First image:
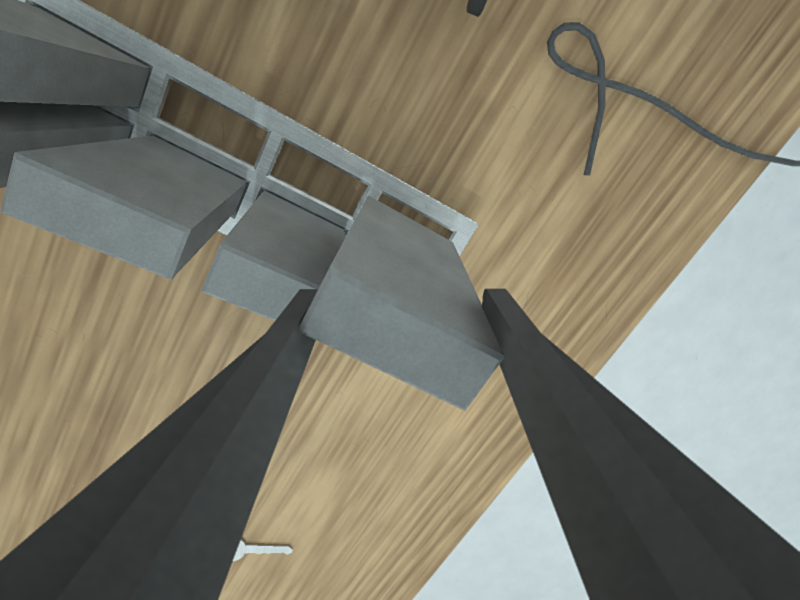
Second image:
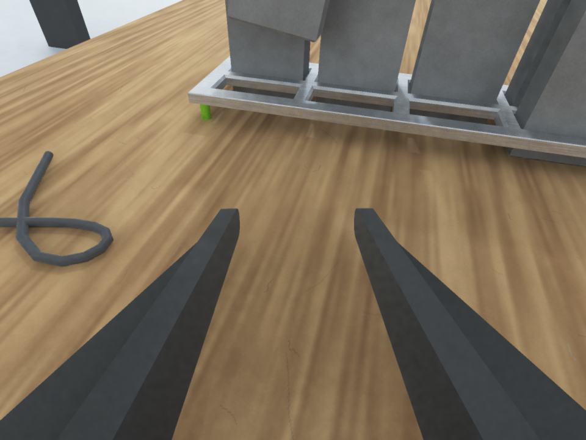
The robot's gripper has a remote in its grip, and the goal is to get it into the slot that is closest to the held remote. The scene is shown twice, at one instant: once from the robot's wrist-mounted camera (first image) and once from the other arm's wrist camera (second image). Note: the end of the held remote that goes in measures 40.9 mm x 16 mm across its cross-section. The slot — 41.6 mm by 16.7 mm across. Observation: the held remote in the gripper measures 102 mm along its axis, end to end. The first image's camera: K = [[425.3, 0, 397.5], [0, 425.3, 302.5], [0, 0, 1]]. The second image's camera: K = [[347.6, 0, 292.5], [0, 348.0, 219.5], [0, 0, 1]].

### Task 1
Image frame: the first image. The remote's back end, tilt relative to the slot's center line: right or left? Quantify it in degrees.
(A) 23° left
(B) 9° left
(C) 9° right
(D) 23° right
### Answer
B
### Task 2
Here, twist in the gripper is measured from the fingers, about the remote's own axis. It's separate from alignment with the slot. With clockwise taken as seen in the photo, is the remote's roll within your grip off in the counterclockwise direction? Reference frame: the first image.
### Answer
No
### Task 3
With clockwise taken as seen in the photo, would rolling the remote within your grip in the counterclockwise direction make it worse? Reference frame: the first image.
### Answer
No
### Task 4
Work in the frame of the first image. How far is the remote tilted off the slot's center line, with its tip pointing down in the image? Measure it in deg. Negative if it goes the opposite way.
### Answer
2
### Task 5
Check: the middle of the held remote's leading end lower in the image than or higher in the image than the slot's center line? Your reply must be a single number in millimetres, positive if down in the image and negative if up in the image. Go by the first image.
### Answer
-4.3
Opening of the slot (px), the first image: (410, 228)
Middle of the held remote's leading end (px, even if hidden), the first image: (402, 235)
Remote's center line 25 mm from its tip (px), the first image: (402, 250)
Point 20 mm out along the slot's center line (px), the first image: (418, 239)
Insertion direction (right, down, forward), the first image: [-0.15, -0.40, 0.90]
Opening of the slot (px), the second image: (257, 86)
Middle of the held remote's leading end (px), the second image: (275, 27)
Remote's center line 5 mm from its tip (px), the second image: (277, 15)
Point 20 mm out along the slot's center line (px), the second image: (255, 44)
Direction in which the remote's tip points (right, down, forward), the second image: [-0.19, 0.72, 0.66]
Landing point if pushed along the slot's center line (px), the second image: (276, 88)
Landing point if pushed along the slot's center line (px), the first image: (393, 220)
